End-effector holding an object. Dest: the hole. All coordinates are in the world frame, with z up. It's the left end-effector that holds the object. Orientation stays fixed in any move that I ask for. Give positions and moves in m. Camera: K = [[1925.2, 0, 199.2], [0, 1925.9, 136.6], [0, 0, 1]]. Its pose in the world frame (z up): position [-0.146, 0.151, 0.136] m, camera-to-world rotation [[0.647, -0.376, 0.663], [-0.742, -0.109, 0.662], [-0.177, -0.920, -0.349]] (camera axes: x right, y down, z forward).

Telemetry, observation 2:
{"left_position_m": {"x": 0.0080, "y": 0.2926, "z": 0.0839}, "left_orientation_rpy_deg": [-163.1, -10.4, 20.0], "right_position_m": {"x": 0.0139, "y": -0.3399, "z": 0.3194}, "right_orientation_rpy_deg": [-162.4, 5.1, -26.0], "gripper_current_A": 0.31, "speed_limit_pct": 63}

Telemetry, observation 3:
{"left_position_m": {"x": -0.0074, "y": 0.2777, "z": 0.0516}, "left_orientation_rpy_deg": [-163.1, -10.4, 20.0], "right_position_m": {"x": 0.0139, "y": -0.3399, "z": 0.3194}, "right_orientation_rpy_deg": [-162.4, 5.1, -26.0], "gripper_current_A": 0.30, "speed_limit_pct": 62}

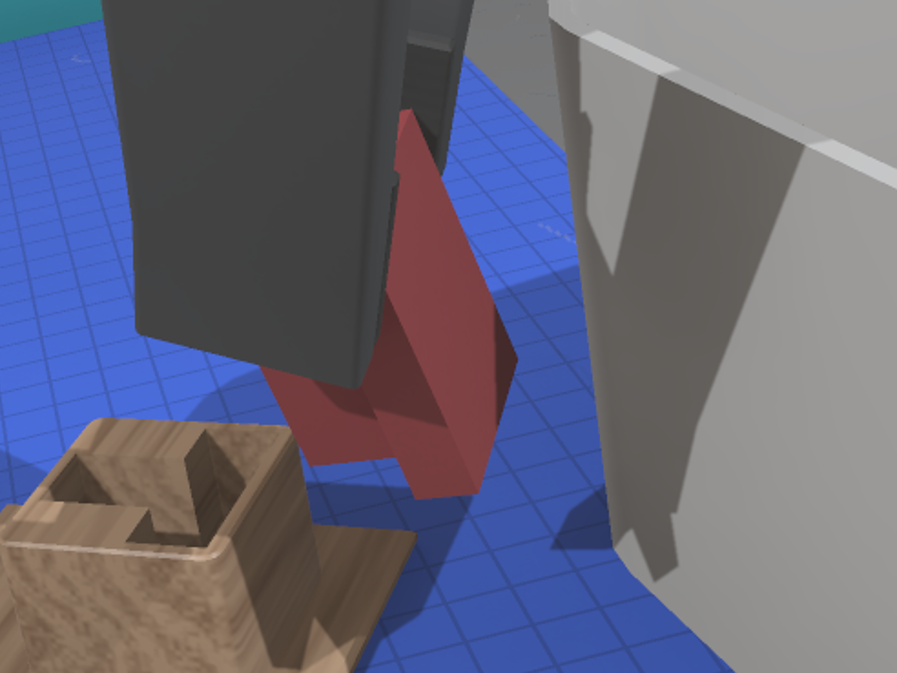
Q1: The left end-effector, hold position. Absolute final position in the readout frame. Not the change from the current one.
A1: {"x": -0.0074, "y": 0.2777, "z": 0.0516}
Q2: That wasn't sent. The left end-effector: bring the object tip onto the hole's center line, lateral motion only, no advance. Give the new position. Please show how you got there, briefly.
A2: Now at {"x": -0.0074, "y": 0.2777, "z": 0.0516}
Move by {"x": -0.0106, "y": 0.0324, "z": 0.0000}
x: -0.0074 - 0.0106 = -0.0180
y: 0.2777 + 0.0324 = 0.3101
z: 0.0516 + 0.0000 = 0.0516
So: {"x": -0.0180, "y": 0.3101, "z": 0.0516}
